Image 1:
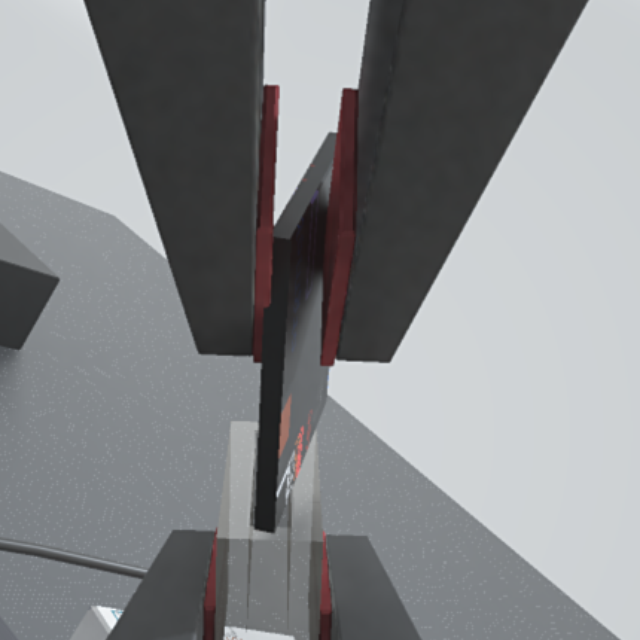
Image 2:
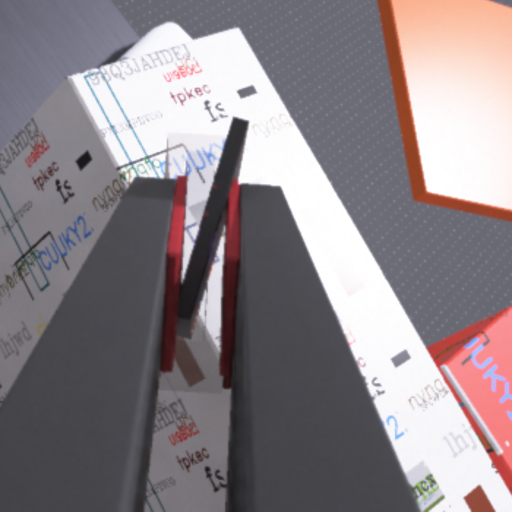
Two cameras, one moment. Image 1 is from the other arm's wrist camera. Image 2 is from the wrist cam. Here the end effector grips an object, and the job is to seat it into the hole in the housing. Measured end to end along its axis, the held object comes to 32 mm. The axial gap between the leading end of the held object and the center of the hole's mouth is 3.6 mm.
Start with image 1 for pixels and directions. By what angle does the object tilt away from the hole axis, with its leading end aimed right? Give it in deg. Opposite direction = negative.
-1.1
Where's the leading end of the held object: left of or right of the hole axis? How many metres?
0.0022 m right
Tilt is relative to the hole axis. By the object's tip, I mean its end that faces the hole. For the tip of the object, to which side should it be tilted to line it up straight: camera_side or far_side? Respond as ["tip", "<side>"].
["tip", "camera_side"]
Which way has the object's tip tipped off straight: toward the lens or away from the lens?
Away from the lens, by 14.8°.
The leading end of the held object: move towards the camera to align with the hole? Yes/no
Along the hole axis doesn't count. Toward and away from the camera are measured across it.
no
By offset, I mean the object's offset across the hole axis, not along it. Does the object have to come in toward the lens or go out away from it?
out
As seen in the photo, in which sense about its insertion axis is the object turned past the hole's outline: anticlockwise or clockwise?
clockwise
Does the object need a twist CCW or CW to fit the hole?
It needs a 13.2° twist CCW.
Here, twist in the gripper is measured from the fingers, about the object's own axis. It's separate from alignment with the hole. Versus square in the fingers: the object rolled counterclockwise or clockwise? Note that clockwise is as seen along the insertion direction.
clockwise
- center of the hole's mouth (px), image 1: (271, 474)
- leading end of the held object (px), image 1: (292, 462)
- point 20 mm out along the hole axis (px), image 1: (277, 298)
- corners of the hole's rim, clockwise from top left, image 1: (255, 430), (290, 432), (291, 526), (249, 525)
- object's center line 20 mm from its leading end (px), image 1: (303, 297)
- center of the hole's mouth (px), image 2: (195, 231)
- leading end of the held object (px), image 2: (208, 254)
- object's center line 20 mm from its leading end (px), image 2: (210, 231)
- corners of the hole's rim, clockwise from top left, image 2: (186, 151), (214, 152), (204, 319), (173, 317)
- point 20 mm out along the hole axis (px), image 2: (195, 169)
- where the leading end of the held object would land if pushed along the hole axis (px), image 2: (208, 263)
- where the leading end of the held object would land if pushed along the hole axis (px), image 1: (291, 492)
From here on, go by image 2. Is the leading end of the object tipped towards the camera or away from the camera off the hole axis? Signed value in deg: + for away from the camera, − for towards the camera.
14.8
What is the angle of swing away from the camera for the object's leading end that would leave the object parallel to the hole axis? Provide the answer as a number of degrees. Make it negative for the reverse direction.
-14.8
